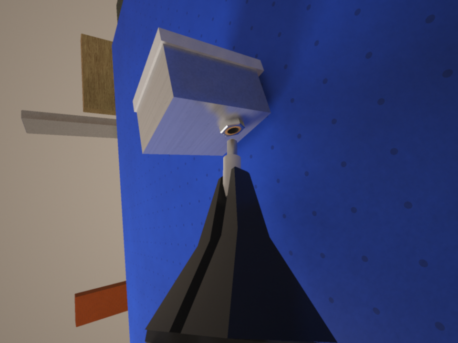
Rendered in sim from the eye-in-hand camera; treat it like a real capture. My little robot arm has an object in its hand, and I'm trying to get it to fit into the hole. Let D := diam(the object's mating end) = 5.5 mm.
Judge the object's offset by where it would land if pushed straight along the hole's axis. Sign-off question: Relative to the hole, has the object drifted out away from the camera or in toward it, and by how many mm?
Out away from the camera, 8 mm

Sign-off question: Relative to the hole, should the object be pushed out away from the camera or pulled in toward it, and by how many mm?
In toward the camera, 8 mm

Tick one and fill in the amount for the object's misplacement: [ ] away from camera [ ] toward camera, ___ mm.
Away from camera, 8 mm

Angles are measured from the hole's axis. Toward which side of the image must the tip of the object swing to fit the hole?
Left

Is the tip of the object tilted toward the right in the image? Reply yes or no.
yes

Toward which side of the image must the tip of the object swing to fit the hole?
Left

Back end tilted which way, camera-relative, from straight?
Toward the camera.

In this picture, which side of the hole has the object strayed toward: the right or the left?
It has strayed toward the left.
